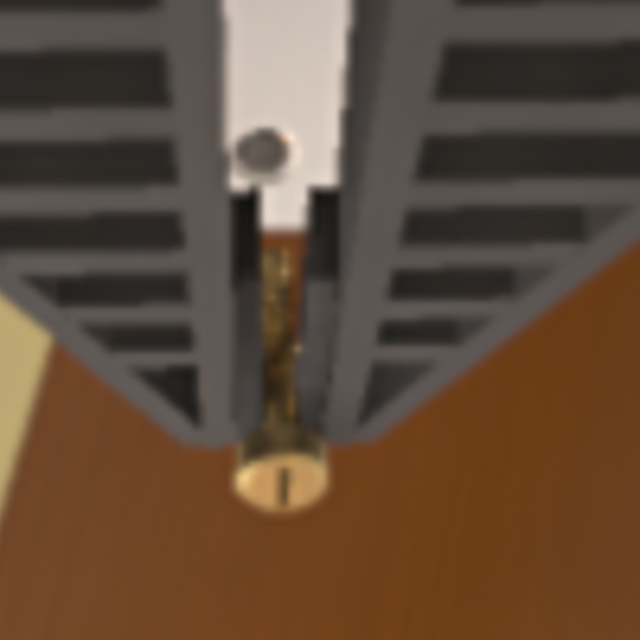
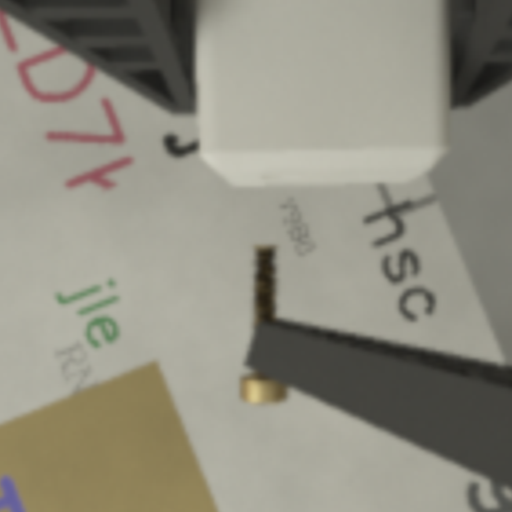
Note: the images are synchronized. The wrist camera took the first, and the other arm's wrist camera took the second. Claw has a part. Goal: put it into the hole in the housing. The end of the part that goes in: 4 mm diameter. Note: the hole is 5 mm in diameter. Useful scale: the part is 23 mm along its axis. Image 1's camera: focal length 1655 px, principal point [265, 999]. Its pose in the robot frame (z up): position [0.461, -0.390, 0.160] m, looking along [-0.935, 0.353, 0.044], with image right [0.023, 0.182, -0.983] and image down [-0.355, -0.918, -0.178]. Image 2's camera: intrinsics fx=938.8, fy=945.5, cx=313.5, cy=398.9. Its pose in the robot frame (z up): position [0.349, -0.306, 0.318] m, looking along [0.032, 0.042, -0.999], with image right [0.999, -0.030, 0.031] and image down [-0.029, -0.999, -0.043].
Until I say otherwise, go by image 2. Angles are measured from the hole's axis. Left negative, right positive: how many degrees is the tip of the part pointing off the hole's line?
3°
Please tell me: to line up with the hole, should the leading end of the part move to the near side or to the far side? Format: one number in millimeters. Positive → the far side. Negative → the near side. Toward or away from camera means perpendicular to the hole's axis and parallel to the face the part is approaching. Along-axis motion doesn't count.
0
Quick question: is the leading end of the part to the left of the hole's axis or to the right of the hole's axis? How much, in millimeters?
3 mm left
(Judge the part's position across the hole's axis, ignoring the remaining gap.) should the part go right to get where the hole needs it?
yes
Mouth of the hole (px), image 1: [264, 157]
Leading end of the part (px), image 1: [267, 263]
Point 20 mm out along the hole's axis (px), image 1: [269, 333]
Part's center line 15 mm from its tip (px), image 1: [277, 403]
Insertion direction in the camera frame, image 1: [-0.02, -0.93, 0.35]
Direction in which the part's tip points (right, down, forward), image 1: [-0.06, -0.95, 0.31]
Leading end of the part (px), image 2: [265, 245]
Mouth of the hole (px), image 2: [280, 178]
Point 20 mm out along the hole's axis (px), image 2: [284, 314]
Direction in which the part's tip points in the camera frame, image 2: [0.02, -0.98, -0.20]
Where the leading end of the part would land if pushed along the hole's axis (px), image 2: [263, 178]
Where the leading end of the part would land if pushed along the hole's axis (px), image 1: [264, 180]
